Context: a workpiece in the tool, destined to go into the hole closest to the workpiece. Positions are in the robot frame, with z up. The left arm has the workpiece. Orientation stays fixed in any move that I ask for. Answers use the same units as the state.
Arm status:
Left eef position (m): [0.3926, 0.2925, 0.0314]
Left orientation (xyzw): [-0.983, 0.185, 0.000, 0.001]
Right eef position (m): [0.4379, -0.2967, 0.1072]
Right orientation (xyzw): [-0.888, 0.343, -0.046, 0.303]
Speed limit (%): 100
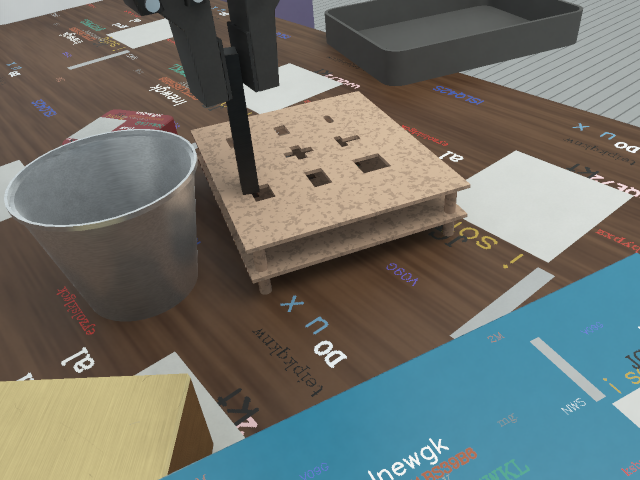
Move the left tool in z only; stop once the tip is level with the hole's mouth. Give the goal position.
[0.3926, 0.2925, 0.0309]
